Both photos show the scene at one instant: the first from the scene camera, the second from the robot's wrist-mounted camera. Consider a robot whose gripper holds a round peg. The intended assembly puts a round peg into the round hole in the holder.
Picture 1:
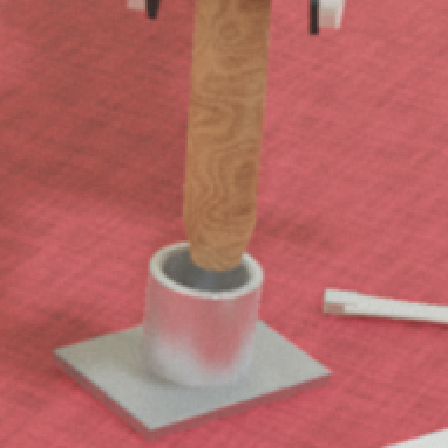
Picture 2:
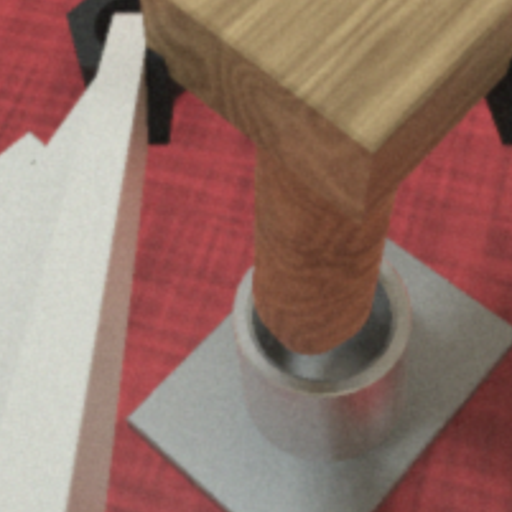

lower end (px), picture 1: x=216, y=260
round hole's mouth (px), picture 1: x=206, y=268
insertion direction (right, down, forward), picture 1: [-0.07, 0.83, 0.55]
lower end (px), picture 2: x=309, y=318
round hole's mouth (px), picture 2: x=321, y=311
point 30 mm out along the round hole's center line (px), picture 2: x=318, y=210
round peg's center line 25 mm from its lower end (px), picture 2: x=317, y=250
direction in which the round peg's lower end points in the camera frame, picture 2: [0.00, 0.58, 0.82]
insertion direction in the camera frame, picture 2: [0.07, 0.65, 0.76]
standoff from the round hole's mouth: 1.5 mm
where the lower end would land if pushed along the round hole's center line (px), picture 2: x=309, y=323
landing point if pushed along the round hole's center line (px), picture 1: x=215, y=266
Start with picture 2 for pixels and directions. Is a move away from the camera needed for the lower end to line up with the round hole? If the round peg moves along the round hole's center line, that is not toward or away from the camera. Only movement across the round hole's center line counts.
yes
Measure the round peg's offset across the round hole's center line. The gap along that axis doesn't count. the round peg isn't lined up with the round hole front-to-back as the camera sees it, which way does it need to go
back, away from the camera
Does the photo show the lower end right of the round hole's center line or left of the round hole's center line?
left
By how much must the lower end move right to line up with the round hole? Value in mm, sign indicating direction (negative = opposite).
+2.0
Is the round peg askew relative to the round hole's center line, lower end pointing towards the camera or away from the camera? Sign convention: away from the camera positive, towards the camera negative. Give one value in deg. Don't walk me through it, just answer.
+5.3
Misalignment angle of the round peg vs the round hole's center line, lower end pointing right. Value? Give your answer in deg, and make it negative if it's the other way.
-3.8
